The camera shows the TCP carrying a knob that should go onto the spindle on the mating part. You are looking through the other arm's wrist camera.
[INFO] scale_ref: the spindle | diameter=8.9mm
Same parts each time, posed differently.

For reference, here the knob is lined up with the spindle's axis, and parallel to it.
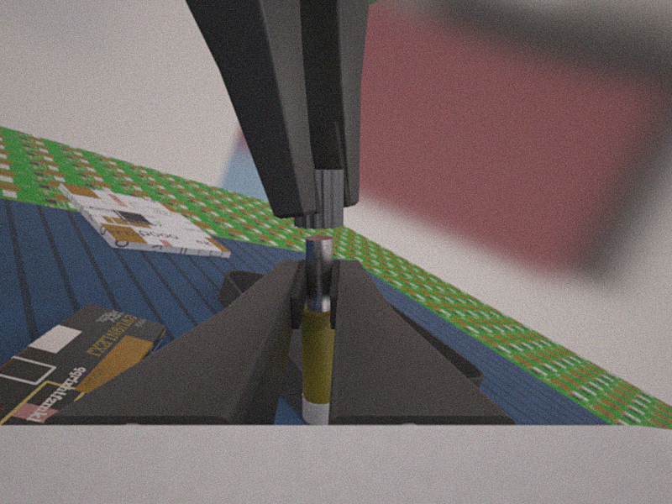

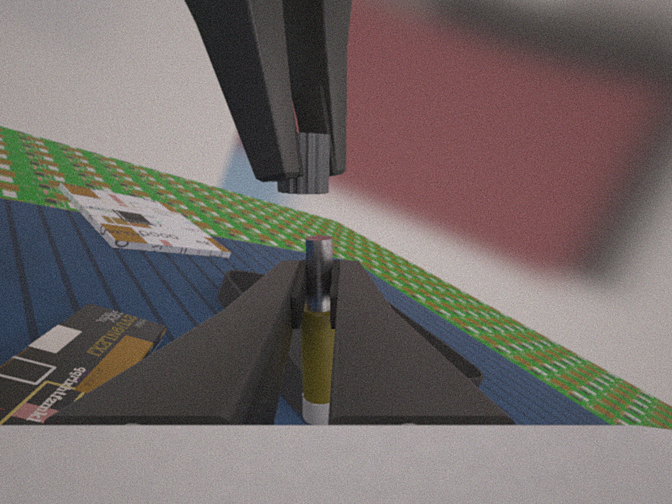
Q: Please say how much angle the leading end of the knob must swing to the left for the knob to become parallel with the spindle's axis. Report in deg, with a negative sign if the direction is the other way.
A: -2
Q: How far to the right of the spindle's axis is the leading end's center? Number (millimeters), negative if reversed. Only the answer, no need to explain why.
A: -4.7
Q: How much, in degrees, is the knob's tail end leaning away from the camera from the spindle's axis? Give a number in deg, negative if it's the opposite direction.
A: -1
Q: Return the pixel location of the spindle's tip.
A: [318, 237]
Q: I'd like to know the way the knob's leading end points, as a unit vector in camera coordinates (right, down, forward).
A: [-0.03, 0.97, 0.25]
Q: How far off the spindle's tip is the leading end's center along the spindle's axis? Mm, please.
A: 15.0 mm

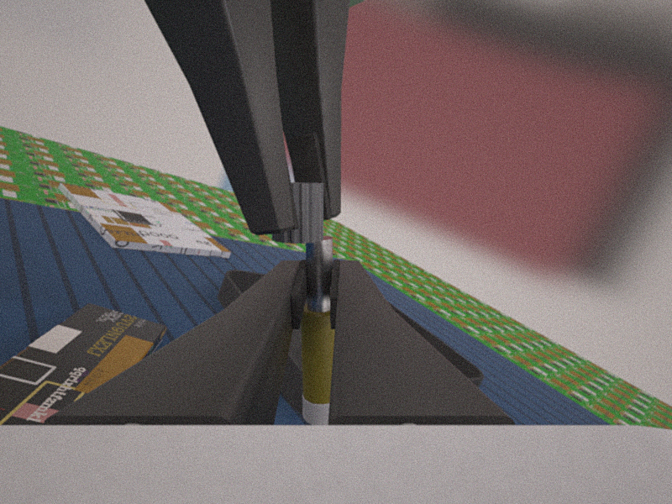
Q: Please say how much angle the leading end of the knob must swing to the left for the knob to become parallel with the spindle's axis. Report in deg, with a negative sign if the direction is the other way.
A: -1
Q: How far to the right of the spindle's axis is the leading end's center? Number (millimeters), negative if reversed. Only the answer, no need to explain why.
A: -6.8
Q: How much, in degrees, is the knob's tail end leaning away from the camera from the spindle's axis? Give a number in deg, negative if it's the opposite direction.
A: +2
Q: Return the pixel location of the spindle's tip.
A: [318, 237]
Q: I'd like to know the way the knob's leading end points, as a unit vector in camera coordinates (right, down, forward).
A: [-0.02, 0.98, 0.20]
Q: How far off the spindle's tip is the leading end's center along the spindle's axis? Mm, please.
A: 0.4 mm
